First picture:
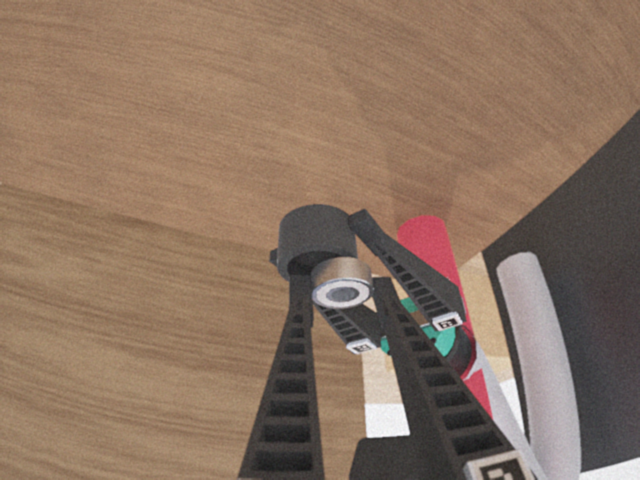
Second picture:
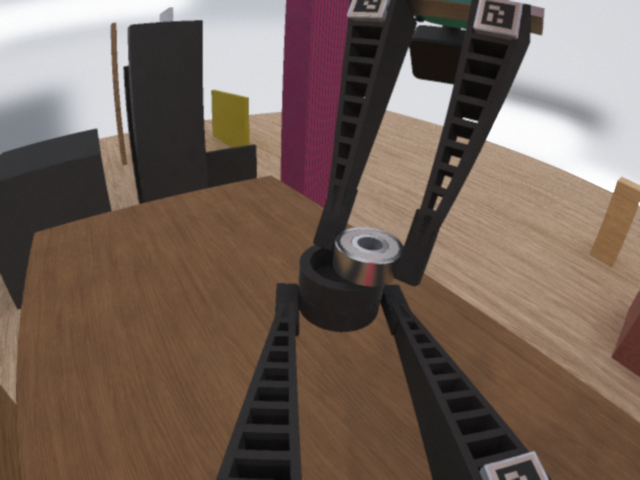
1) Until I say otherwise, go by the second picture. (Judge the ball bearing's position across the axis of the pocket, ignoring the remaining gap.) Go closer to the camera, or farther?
Farther.

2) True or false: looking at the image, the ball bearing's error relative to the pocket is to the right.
True
